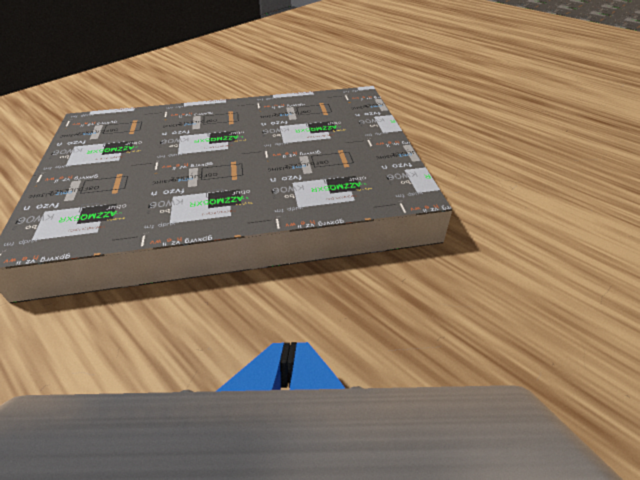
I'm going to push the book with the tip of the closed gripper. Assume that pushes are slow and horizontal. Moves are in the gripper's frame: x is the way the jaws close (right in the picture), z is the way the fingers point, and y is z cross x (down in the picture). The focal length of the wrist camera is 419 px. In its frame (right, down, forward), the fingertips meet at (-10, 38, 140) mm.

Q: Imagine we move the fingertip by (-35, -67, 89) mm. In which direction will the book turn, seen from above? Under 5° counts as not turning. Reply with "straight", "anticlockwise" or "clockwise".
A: straight

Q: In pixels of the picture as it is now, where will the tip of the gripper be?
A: (231, 166)

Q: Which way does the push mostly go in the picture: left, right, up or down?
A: up

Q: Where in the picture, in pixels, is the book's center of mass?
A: (232, 170)

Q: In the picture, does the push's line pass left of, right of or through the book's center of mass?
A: Through it

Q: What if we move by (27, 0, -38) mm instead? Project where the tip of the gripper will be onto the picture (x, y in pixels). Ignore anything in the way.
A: (391, 413)

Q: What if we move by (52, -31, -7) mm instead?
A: (454, 264)
